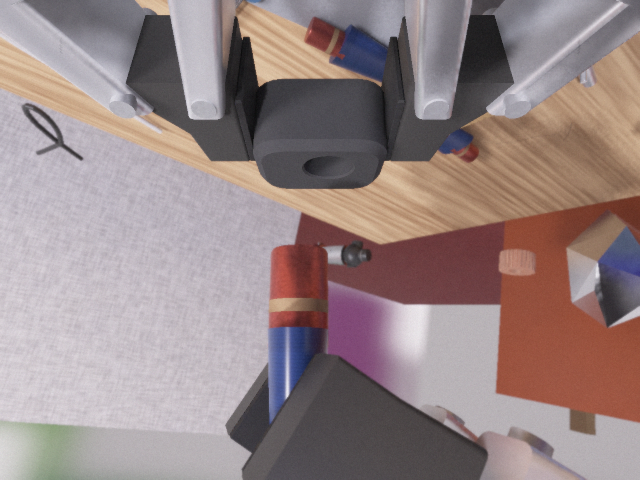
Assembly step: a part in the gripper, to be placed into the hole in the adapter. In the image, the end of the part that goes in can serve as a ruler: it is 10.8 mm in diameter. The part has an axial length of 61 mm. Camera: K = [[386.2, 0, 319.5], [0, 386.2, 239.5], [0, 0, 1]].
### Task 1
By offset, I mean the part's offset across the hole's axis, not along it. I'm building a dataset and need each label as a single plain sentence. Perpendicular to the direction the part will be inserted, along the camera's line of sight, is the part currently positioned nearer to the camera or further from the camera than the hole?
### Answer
It is positioned nearer to the camera.

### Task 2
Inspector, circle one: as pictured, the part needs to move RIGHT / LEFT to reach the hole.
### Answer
Right

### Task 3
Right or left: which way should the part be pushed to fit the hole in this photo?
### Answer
It should be pushed to the right.
